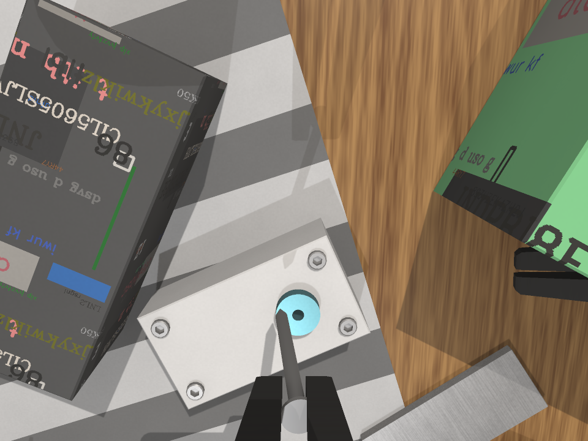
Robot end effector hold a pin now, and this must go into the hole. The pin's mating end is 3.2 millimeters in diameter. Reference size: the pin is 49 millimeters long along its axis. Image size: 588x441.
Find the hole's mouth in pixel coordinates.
[298, 315]

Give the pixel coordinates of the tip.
[280, 309]

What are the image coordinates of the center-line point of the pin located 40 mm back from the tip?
[294, 389]

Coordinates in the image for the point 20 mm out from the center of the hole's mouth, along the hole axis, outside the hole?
[300, 346]

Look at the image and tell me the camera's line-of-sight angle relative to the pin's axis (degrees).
23°

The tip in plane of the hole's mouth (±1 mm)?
No

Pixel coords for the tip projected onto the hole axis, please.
[299, 328]

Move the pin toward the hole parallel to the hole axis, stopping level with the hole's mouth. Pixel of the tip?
[280, 297]

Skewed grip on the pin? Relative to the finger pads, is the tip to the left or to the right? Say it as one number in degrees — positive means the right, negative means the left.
-6

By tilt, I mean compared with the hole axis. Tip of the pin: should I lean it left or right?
Right.

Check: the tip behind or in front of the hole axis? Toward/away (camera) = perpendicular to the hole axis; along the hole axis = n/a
In front

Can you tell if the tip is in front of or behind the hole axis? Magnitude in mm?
In front, 5.9 mm
